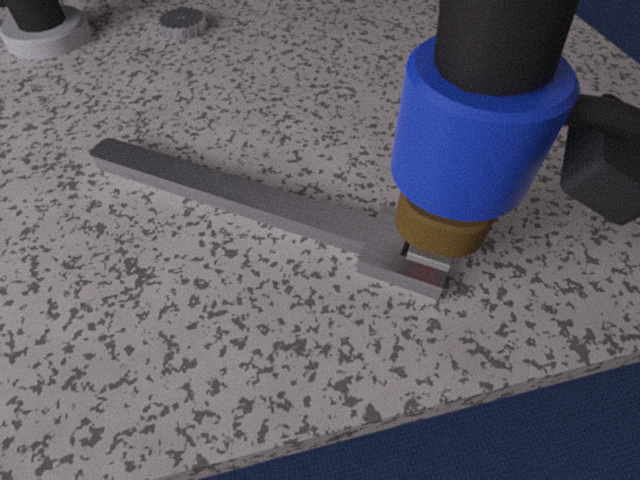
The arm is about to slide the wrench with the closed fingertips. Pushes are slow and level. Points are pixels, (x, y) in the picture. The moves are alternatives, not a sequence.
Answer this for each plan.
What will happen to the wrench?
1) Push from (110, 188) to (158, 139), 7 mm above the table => It slides, and turns clockwise by about 15° (seen from above).
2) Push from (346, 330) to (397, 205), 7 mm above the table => It slides, and turns counterclockwise by about 25° (seen from above).
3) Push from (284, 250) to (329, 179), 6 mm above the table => It slides, and turns counterclockwise by about 20° (seen from above).
